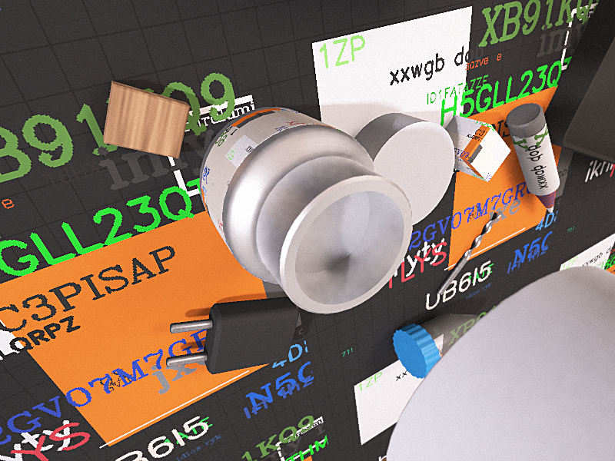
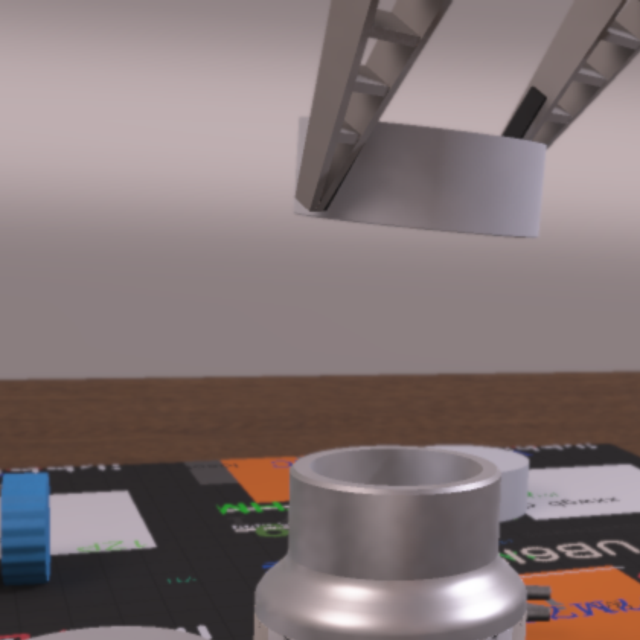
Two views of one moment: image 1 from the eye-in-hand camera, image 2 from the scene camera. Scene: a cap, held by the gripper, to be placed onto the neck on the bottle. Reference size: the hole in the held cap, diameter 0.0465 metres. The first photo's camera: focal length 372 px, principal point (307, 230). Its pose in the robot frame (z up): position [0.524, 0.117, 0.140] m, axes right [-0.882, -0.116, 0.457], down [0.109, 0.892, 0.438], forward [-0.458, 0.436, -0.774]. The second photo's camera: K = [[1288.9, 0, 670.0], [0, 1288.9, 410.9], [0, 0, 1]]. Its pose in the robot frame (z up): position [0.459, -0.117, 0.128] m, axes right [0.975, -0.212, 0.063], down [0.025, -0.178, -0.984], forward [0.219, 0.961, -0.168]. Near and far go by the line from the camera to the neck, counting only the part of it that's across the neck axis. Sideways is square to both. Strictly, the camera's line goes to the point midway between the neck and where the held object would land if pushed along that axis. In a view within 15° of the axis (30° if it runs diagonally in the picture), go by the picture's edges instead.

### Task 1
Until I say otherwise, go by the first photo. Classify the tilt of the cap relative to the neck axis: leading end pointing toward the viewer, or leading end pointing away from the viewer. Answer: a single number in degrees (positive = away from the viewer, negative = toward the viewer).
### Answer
2
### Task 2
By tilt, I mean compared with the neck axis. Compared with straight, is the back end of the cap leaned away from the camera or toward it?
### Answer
Toward the camera
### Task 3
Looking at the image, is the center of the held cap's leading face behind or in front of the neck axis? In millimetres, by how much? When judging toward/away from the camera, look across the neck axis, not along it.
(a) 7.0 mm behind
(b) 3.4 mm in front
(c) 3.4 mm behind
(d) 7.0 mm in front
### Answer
b
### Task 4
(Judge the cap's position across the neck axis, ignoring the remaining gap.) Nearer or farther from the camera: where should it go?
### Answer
farther
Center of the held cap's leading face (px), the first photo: (507, 389)
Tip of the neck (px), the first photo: (353, 251)
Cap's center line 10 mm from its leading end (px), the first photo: (561, 439)
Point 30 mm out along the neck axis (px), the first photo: (424, 313)
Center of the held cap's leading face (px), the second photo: (418, 225)
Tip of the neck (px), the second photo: (397, 466)
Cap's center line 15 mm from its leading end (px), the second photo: (423, 154)
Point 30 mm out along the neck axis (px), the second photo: (401, 331)
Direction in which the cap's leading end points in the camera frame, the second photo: [-0.10, 0.98, 0.15]
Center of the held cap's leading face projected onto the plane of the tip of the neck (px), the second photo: (410, 468)
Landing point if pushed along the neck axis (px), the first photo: (345, 247)
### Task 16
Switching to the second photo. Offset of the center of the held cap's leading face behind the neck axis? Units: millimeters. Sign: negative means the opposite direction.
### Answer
-1.8
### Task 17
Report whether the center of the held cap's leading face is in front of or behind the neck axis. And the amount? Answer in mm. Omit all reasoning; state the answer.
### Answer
In front, 1.8 mm
